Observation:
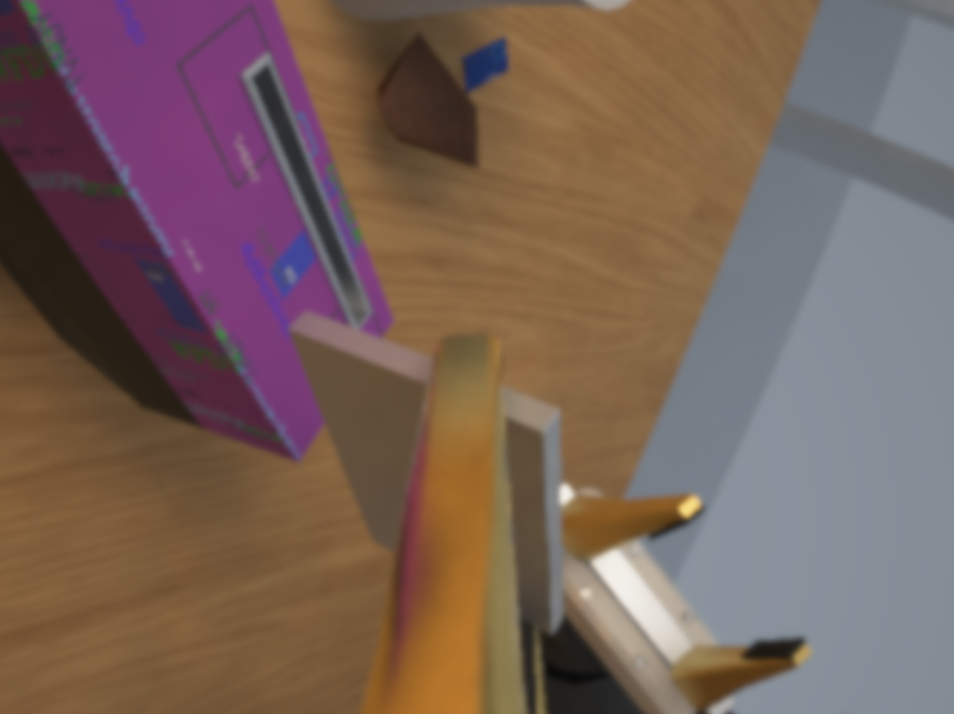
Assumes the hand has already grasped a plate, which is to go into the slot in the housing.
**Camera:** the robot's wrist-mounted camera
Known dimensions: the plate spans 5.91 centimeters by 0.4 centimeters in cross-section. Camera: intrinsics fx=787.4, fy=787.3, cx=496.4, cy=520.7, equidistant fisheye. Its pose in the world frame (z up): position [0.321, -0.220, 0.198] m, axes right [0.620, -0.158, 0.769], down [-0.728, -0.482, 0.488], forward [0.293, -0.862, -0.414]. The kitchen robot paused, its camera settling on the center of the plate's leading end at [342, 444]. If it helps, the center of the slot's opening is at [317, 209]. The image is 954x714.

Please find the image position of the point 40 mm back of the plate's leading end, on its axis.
[550, 542]
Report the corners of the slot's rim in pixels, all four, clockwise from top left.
[251, 77], [268, 63], [368, 312], [357, 327]
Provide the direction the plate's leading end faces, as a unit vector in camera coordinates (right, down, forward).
[-0.85, -0.41, 0.33]
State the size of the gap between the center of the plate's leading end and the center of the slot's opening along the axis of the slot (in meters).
0.018 m
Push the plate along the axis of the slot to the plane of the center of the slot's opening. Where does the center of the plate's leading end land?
[264, 418]
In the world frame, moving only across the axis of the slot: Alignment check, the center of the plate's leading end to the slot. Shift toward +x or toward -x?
+x
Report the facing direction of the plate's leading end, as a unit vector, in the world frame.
[-0.14, 0.05, -0.99]
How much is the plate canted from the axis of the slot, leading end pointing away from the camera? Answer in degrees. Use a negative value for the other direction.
1
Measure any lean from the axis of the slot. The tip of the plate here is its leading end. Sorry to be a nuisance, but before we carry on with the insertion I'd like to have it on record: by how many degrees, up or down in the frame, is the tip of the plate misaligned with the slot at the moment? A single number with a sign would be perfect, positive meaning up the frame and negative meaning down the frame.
+6°
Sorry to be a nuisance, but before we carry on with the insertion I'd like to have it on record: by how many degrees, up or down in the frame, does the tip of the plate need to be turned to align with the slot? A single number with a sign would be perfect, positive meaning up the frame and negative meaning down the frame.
-6°
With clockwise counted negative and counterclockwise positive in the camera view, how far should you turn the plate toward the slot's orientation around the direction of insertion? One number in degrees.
+5°
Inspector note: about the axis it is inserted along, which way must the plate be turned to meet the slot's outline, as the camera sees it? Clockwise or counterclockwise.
counterclockwise
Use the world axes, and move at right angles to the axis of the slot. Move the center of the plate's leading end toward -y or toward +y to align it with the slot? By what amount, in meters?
+y, 0.023 m
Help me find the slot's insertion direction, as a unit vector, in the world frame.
[-0.23, 0.00, -0.97]
